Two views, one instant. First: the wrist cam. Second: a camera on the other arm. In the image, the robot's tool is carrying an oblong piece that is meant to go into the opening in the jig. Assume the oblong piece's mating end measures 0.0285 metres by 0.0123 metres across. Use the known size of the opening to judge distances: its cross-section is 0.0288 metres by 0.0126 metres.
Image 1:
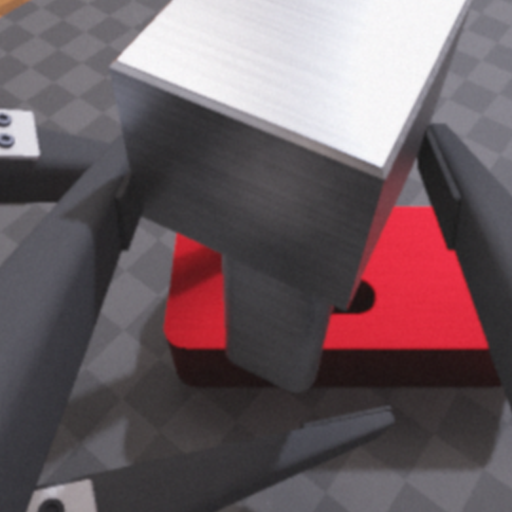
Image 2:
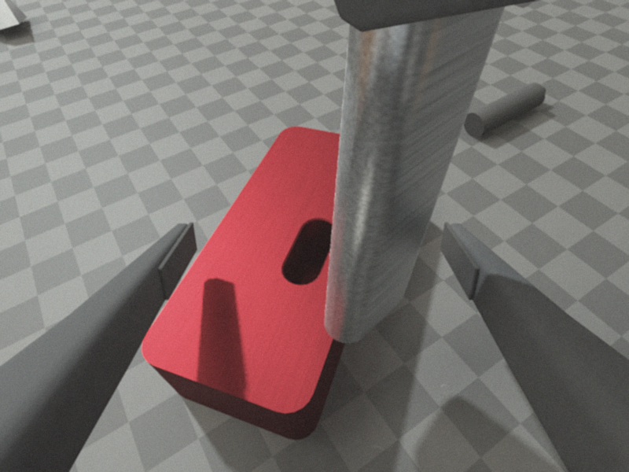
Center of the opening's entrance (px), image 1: (330, 295)
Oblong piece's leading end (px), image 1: (270, 358)
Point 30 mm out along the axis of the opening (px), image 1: (335, 243)
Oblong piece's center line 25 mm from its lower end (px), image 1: (274, 322)
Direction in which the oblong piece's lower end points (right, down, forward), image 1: [-0.06, 0.62, 0.78]
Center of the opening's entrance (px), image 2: (310, 249)
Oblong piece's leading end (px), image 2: (365, 305)
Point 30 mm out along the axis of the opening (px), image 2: (303, 186)
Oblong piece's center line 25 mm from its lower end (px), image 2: (377, 250)
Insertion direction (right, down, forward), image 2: [0.04, 0.62, 0.78]
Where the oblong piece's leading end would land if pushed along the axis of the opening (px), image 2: (364, 317)
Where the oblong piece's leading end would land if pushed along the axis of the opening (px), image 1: (270, 368)
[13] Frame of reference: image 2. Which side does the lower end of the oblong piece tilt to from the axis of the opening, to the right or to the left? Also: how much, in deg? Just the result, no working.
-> 4 deg left
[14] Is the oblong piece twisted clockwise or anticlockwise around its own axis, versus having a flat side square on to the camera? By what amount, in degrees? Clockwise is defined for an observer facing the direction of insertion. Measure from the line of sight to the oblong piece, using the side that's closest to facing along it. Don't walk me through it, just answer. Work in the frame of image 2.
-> 30 deg clockwise
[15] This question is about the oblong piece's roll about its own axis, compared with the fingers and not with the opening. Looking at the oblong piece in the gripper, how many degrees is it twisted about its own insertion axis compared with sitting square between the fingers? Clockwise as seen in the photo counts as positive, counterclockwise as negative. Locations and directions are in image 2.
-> 26°
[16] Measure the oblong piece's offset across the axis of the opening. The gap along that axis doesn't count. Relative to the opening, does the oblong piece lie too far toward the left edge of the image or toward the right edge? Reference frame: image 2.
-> It lies too far toward the right edge.
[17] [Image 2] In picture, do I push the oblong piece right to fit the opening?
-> No
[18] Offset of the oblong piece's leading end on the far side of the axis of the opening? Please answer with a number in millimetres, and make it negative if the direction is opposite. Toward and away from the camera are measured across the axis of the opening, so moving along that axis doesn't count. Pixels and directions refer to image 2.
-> -26
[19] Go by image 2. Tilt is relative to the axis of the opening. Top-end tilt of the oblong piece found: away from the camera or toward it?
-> The top end is tilted 2° away from the camera.
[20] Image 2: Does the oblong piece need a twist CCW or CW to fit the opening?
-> It needs a 26° twist CCW.
